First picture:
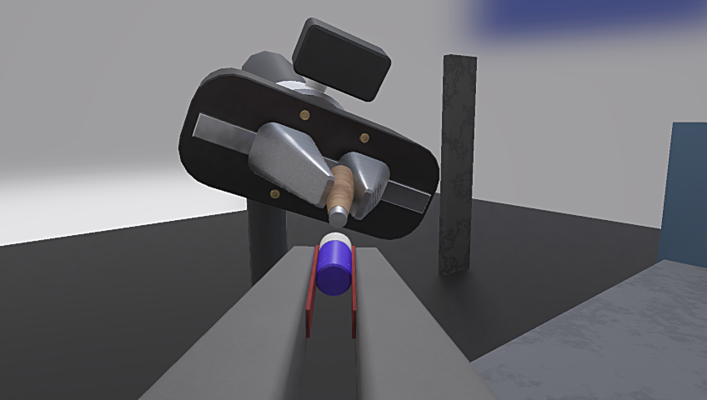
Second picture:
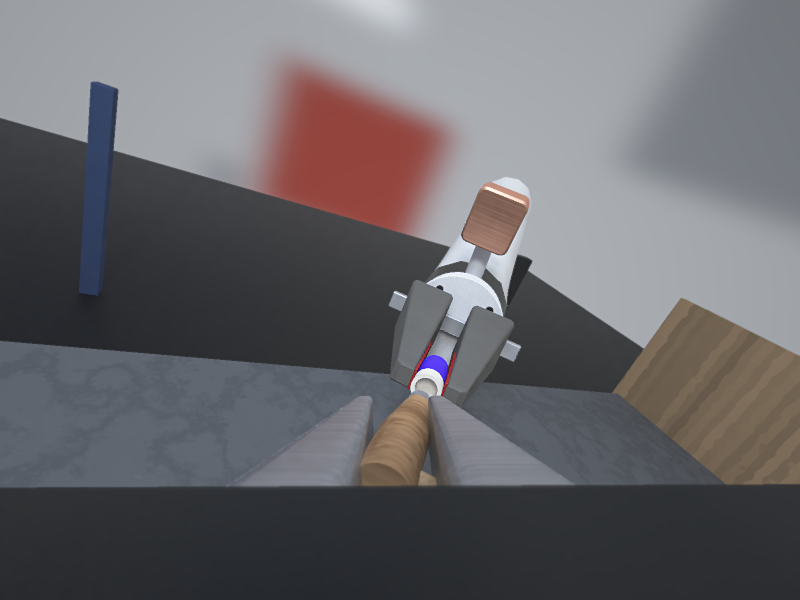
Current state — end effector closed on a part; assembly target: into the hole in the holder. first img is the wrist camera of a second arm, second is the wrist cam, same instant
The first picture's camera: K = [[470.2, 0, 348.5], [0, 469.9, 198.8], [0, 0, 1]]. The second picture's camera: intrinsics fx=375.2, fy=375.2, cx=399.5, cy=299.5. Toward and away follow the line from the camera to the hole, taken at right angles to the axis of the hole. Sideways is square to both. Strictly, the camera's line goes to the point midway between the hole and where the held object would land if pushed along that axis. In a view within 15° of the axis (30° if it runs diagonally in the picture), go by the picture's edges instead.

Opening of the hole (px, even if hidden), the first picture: (335, 247)
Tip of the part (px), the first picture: (337, 220)
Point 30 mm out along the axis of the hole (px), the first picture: (337, 216)
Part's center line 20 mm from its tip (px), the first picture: (339, 200)
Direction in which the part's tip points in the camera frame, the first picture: [0.00, 0.38, -0.93]
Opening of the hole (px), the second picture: (425, 389)
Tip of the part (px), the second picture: (419, 401)
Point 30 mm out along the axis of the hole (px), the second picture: (408, 430)
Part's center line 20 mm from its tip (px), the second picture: (407, 429)
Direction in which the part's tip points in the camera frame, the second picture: [0.20, -0.09, 0.97]
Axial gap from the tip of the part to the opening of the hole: 17.6 mm
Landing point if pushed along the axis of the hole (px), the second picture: (428, 380)
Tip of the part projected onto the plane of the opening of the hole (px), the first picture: (336, 238)
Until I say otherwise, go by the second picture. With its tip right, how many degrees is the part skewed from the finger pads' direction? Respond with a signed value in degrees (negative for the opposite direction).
12
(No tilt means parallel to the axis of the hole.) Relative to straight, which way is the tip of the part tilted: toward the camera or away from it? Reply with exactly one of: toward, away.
away
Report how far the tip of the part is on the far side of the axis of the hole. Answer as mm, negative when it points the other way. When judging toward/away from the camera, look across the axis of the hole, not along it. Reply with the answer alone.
-3.2
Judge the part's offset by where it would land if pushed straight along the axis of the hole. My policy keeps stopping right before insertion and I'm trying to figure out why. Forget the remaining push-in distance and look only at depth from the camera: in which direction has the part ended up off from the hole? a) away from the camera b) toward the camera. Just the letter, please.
b
